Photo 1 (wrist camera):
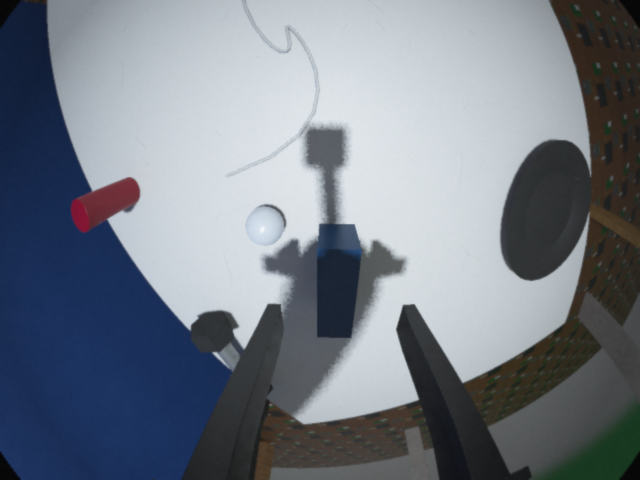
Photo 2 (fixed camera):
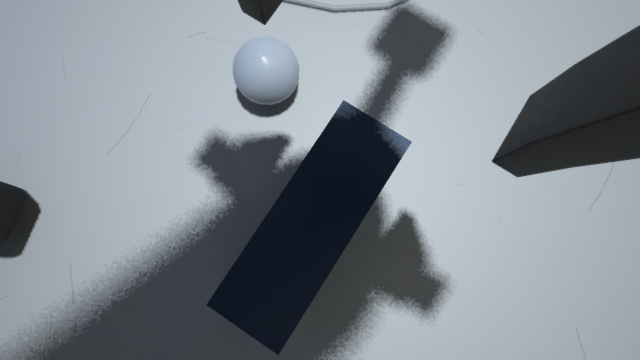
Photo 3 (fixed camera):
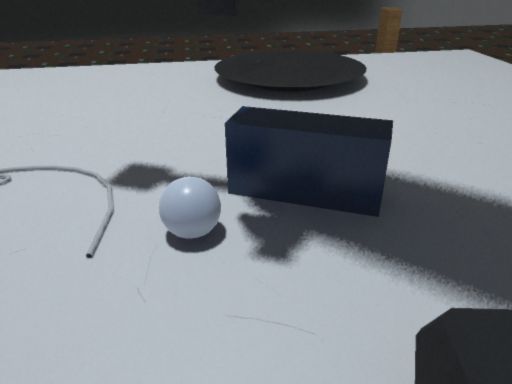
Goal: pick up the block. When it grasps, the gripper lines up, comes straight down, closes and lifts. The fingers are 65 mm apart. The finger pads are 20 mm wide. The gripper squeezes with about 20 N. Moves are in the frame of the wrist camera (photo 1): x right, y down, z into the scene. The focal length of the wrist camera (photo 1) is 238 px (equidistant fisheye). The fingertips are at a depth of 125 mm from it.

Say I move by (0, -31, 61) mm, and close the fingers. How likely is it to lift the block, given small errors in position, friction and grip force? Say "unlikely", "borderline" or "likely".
borderline
